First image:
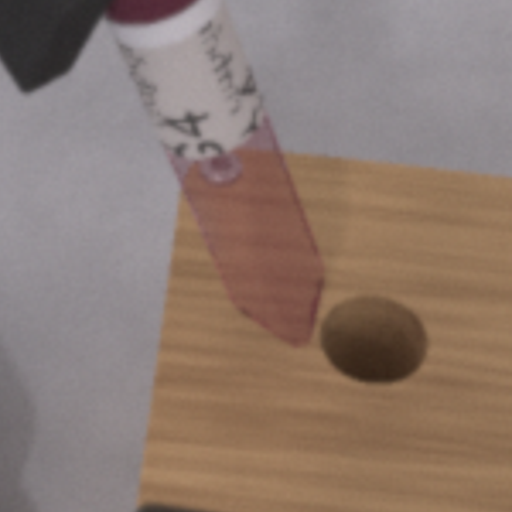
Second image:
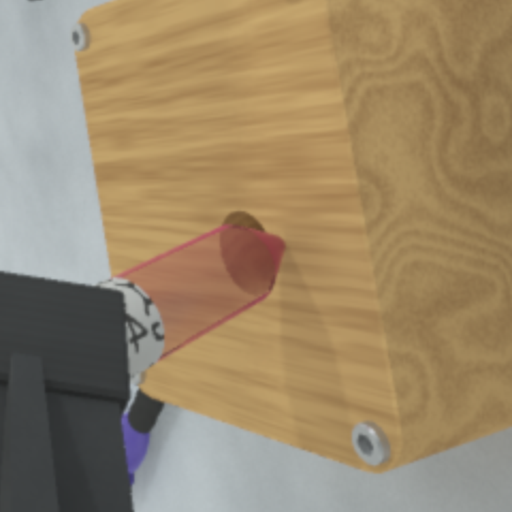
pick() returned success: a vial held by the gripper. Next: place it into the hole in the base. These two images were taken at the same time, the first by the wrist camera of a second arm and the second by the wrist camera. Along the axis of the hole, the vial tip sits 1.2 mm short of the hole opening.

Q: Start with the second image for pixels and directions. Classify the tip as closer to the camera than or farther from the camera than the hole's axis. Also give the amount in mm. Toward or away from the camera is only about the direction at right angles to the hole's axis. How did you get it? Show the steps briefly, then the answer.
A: The second image: tip at [276, 244], hole at [246, 253]
The first image: tip at [299, 338], hole at [374, 338]
Let g be the gap along the axis, d the offset away from the second image's camera, and s the offset downward in the second image
s ≈ -0.3 mm
In the second image it looks -5.0 mm out along the axis: 0.81 g + 0.58 d = -5.0
In the first image it looks -9.8 mm across the axis (right is positive): 0.95 d - 0.3 s = -9.8
Solving: g = 1.3 mm, d = -10.4 mm
Final answer: closer, 10.4 mm
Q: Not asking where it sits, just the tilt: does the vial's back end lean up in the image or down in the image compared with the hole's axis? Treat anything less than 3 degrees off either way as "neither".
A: down
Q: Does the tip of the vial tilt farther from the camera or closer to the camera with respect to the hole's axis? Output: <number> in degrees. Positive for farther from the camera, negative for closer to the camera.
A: +19
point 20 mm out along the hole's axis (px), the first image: [392, 247]
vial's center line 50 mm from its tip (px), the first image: [185, 56]
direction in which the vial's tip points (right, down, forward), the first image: [0.33, 0.54, 0.77]
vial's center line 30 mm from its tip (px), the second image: [168, 301]
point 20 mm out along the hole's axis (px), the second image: [148, 275]
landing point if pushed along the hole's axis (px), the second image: [282, 243]
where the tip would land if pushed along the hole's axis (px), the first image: [299, 344]
